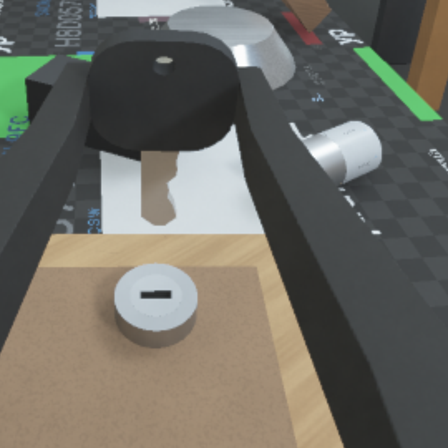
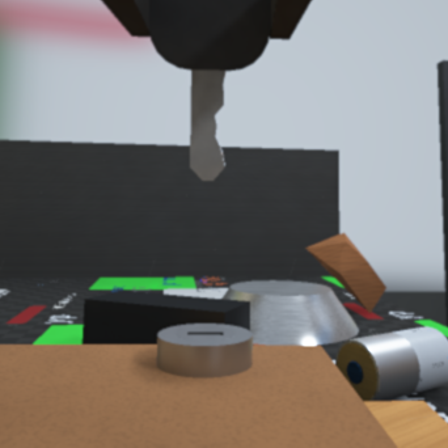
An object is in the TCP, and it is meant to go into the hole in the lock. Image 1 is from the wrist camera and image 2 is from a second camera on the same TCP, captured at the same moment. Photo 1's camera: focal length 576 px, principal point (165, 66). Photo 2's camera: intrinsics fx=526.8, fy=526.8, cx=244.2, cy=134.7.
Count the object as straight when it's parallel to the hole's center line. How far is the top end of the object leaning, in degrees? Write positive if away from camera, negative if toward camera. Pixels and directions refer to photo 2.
-12°
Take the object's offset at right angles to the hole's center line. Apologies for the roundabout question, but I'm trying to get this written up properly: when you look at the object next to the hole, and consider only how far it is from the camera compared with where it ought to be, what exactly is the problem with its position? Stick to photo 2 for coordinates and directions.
It's too close to the camera
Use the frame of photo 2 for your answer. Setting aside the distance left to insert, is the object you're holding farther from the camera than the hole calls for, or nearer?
Nearer
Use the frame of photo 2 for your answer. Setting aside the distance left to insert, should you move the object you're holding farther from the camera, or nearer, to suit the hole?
Farther
